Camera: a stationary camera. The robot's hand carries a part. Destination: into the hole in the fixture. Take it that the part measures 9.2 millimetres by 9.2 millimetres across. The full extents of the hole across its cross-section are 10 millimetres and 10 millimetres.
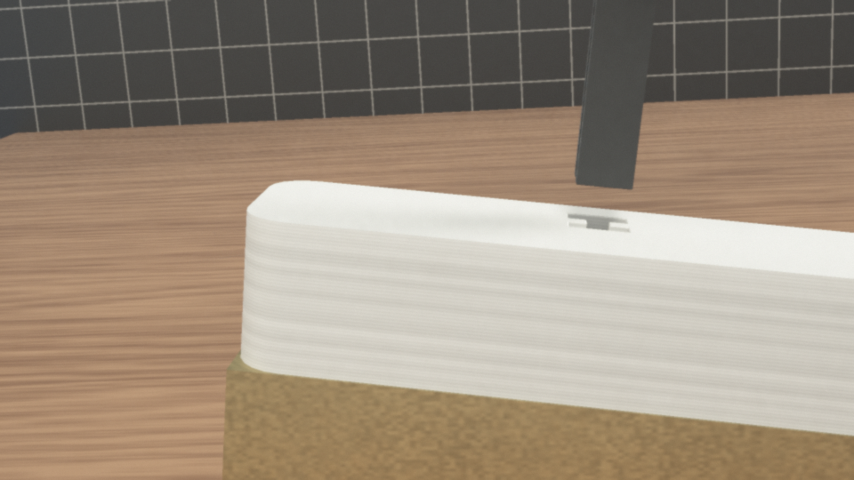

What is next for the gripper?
It's lined up and straight, so guide it straight in.
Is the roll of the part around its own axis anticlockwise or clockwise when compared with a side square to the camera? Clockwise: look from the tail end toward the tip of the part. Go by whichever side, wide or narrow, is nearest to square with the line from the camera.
anticlockwise
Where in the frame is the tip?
(602, 181)
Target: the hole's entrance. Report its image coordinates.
(597, 222)
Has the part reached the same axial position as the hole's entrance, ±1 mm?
no
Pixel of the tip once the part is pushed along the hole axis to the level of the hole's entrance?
(597, 222)
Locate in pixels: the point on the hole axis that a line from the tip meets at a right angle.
(602, 182)
